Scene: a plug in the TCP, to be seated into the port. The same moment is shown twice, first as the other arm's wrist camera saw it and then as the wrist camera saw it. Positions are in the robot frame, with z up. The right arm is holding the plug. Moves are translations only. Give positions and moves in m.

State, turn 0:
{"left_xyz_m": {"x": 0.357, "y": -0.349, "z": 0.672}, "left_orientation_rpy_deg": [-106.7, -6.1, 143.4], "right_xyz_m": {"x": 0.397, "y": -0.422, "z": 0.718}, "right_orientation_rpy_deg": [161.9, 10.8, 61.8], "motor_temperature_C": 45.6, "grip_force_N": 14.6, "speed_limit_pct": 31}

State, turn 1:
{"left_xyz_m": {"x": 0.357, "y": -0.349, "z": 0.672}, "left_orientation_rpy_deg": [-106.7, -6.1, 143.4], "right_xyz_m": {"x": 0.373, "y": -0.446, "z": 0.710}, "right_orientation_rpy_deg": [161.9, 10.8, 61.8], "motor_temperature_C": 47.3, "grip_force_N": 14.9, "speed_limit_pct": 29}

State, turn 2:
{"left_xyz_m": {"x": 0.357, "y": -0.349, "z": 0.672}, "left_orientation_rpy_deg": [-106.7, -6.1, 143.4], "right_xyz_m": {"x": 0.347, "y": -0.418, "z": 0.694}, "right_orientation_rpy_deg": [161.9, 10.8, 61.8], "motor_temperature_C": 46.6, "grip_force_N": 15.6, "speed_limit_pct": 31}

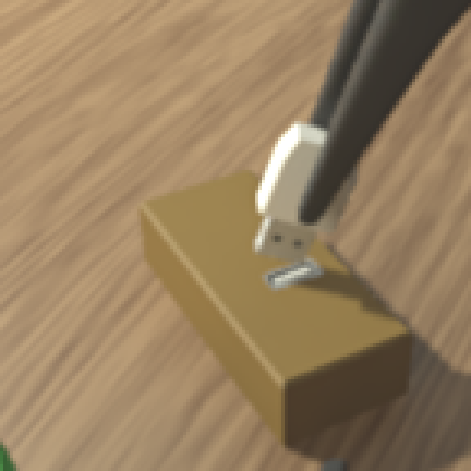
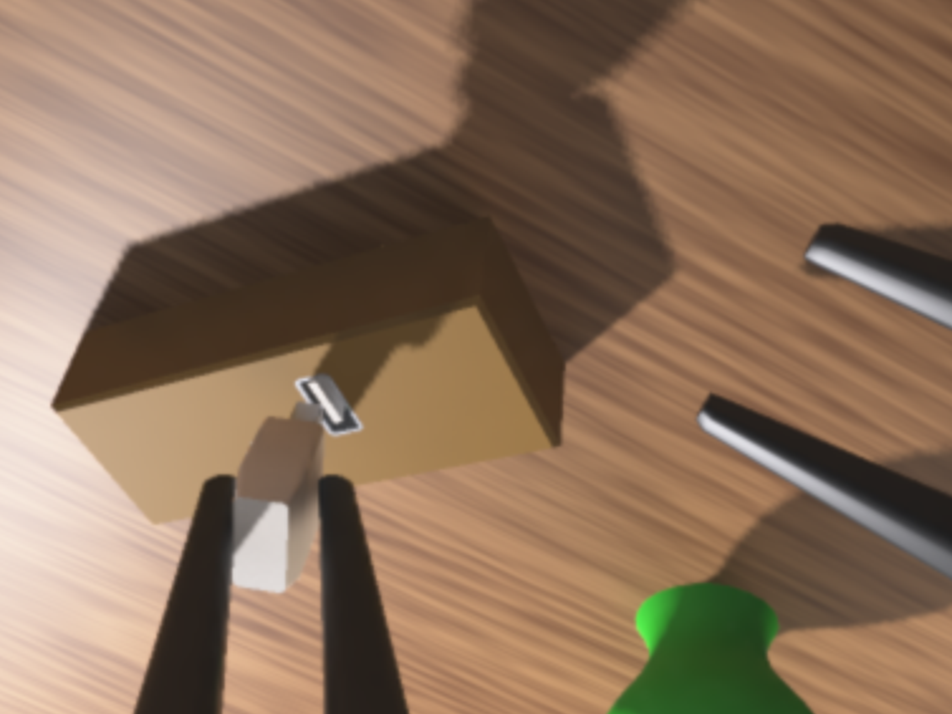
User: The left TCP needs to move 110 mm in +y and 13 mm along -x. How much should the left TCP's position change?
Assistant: {"x": -0.013, "y": 0.110, "z": 0.000}
